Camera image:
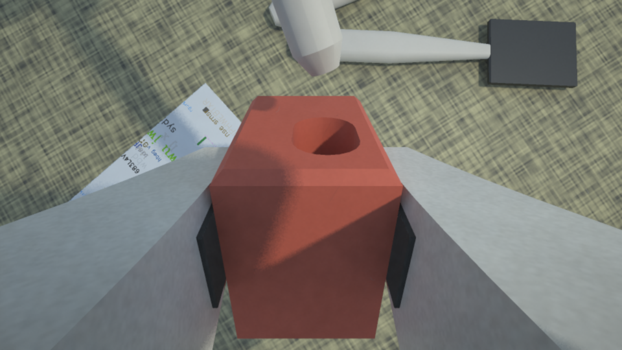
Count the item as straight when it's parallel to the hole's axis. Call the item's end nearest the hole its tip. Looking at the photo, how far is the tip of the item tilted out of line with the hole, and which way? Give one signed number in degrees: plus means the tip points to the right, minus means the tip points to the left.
20°

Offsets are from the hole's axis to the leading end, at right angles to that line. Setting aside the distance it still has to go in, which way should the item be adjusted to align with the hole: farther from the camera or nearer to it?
Nearer

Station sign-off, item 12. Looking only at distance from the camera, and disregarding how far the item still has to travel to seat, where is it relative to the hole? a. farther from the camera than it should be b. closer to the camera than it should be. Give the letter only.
a

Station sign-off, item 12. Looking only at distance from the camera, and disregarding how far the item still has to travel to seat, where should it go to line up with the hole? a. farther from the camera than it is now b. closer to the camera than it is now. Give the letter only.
b
